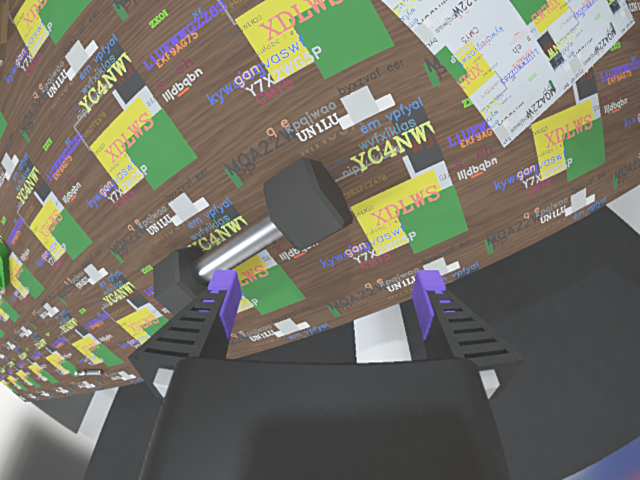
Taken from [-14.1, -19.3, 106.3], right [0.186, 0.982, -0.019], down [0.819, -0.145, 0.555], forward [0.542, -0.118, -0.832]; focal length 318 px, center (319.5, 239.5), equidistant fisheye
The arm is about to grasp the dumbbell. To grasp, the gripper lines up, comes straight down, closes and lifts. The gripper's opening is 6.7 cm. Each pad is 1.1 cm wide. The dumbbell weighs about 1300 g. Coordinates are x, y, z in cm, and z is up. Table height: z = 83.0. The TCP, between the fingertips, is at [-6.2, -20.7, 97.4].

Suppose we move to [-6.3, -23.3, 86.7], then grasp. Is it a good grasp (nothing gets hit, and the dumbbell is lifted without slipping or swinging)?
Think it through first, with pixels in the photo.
Open fingertips: [239, 183] and [338, 181]
Their height above the table: 3.7 cm
Way in: clear.
The fingers overlap it by 1.8 cm from their tips.
They meet a corner or a slope.
That's too steep for friction to hold.
Answer: No.

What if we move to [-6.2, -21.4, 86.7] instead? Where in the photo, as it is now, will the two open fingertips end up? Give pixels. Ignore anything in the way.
[265, 178] and [365, 178]

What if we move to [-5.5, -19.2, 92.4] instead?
[292, 226] and [420, 226]
